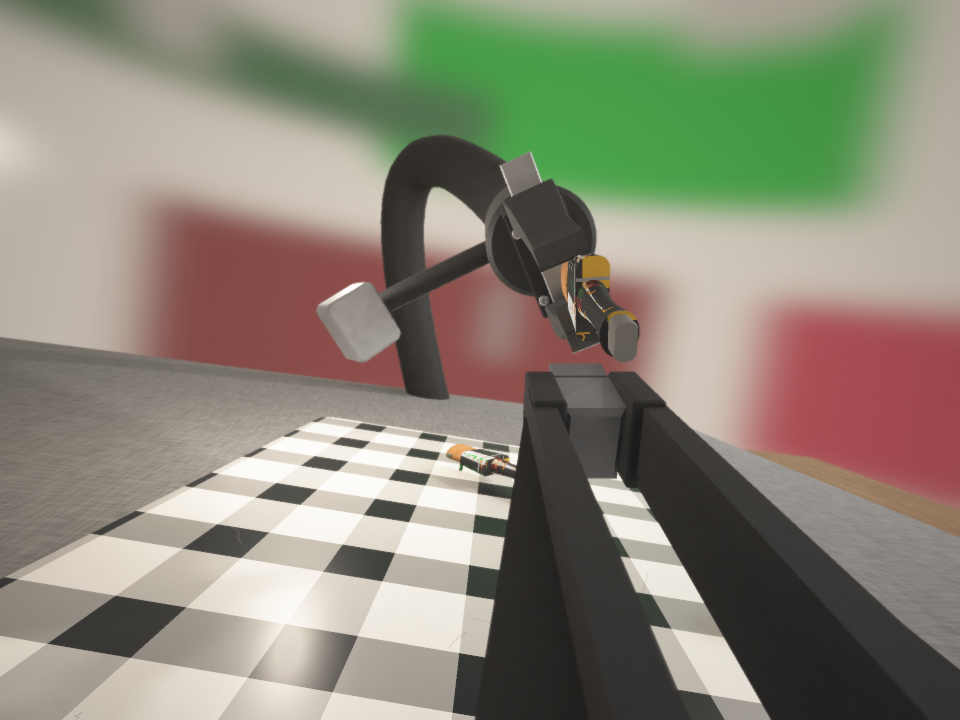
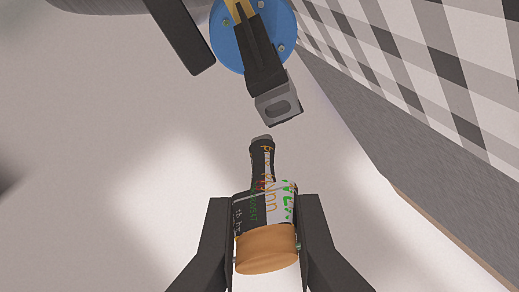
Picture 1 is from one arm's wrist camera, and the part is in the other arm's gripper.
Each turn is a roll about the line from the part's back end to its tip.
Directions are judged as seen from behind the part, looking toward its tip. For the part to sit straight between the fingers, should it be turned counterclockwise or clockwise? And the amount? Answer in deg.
clockwise, 19°

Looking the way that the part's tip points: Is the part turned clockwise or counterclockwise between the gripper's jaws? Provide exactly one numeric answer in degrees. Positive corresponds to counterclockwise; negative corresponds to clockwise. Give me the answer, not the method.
+19
